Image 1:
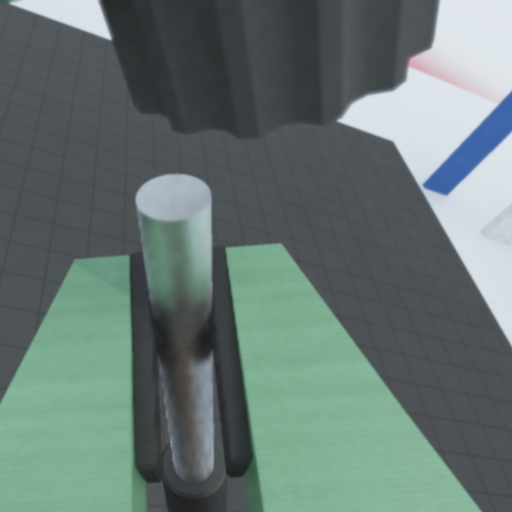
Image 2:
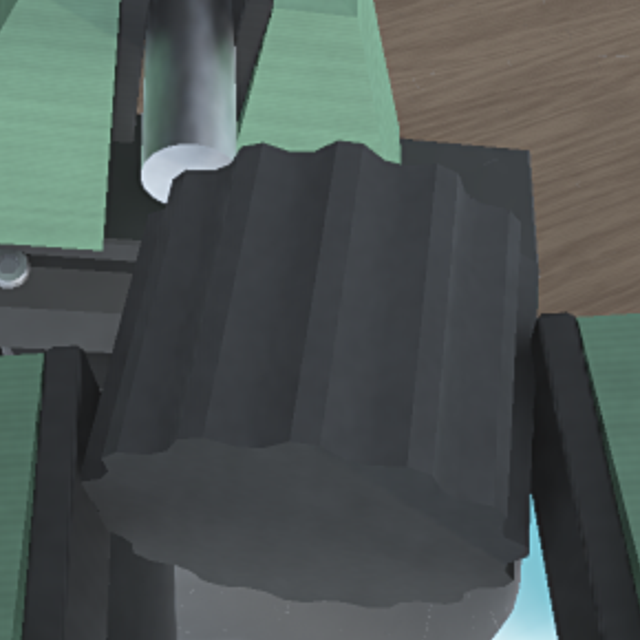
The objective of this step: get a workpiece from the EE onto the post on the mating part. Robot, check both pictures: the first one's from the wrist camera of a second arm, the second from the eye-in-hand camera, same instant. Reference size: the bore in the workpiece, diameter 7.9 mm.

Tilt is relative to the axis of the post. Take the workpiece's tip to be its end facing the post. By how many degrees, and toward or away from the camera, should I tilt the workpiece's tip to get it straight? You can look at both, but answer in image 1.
5 degrees, toward the camera.
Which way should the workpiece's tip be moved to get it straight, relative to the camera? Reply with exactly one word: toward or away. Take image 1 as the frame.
toward
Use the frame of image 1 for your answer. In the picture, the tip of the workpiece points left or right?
right
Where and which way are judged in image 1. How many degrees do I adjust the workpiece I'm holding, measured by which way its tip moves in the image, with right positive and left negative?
-10°
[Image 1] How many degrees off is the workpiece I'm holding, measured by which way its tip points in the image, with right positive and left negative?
10°
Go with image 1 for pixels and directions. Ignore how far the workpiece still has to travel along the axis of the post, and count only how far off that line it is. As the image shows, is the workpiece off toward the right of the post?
Yes
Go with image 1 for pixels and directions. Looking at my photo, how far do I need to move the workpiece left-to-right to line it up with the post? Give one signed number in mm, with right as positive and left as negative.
-9.1 mm
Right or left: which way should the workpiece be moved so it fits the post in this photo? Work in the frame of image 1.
left
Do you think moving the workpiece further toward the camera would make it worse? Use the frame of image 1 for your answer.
No
